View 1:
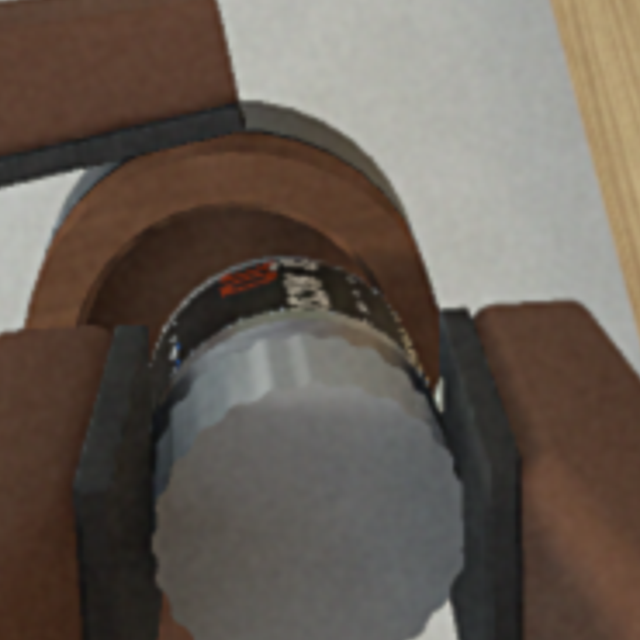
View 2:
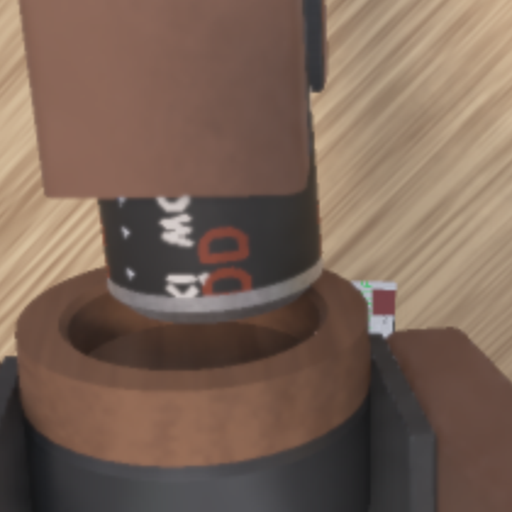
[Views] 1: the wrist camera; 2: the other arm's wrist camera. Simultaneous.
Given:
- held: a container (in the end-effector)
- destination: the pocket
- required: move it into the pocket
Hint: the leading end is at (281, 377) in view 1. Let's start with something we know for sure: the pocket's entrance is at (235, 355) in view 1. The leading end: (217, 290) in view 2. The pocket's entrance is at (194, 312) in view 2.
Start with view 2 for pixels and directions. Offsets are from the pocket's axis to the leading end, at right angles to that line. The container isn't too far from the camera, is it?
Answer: Yes, it is.
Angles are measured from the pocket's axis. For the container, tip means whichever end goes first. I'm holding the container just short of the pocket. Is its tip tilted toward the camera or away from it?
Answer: Toward the camera.
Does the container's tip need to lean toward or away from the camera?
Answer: It needs to lean away from the camera.
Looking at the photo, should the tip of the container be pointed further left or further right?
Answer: It should be pointed further left.
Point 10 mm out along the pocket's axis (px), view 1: (236, 396)
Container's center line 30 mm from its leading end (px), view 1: (306, 502)
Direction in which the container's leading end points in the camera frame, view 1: [-0.19, -0.14, 0.97]
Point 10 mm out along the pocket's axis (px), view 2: (189, 223)
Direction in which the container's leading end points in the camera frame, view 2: [0.07, 0.96, 0.27]
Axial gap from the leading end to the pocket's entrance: 0.9 mm
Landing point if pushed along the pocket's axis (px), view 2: (218, 298)
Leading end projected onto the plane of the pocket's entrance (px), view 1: (281, 374)
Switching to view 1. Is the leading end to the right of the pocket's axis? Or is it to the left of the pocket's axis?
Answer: Right
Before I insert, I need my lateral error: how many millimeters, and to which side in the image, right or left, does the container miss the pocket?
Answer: 4.0 mm, right
